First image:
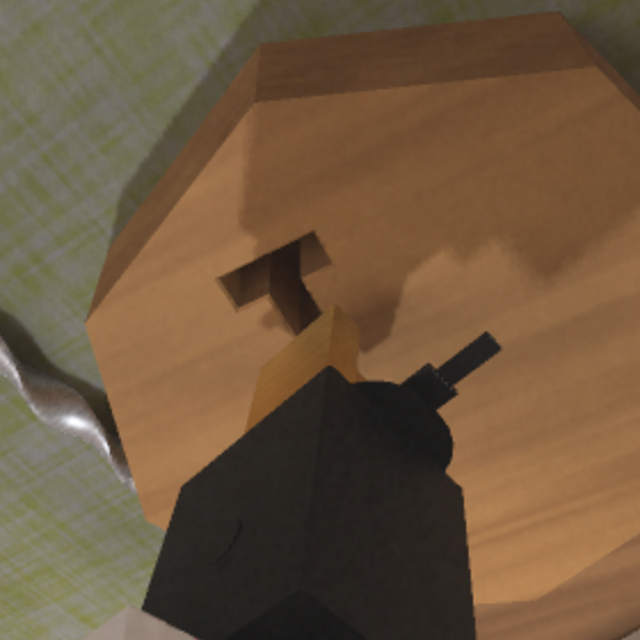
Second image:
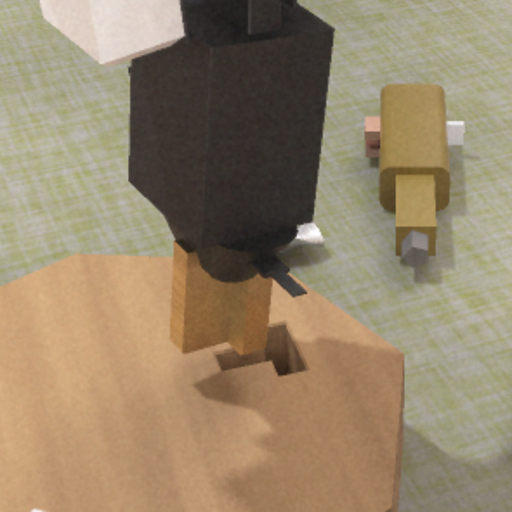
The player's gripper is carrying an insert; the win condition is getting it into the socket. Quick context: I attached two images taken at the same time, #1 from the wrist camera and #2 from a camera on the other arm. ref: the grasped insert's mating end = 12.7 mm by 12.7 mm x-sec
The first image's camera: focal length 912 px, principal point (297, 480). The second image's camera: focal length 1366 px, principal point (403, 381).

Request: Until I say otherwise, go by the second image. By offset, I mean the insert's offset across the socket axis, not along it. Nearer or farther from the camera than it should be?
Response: nearer
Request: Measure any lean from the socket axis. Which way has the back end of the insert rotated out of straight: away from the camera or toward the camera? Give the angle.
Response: Away from the camera, 3°
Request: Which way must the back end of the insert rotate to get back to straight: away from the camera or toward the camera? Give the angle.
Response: Toward the camera, 3°
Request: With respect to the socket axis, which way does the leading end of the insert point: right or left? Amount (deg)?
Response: left, 8 deg
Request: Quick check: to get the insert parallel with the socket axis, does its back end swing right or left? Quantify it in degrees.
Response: left, 8 deg
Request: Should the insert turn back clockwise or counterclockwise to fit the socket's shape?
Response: clockwise
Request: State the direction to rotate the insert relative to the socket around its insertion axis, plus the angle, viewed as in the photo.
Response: clockwise, 17°
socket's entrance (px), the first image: (291, 298)
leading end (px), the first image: (333, 368)
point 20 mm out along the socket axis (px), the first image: (289, 398)
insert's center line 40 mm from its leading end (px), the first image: (307, 591)
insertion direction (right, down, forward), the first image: [0.01, -0.68, 0.73]
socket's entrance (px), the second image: (257, 353)
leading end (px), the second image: (211, 338)
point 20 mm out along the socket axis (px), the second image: (249, 253)
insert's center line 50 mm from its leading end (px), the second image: (230, 42)
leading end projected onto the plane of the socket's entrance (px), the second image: (214, 369)
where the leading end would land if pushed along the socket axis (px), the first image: (332, 338)
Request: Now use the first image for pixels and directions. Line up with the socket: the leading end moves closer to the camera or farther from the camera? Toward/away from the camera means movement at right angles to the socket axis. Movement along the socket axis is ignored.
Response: closer
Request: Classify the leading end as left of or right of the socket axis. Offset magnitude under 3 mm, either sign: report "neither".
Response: right
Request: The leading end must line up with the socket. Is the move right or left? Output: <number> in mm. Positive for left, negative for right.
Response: 5.1
